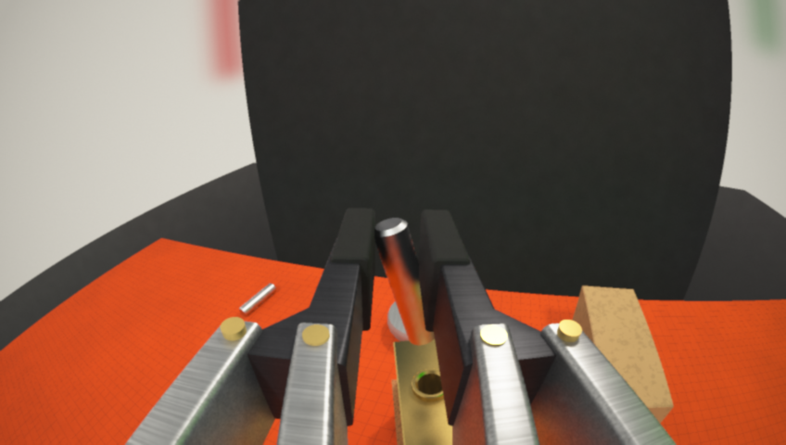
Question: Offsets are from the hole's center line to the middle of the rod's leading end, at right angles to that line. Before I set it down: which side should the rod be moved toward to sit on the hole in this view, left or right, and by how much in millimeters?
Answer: Right, 3.2 millimeters
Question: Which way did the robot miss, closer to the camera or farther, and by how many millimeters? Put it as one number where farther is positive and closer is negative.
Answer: +2.9 mm
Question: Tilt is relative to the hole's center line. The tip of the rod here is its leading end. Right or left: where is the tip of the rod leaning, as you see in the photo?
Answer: right
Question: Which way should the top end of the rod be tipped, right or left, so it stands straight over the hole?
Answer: It should be tipped right.
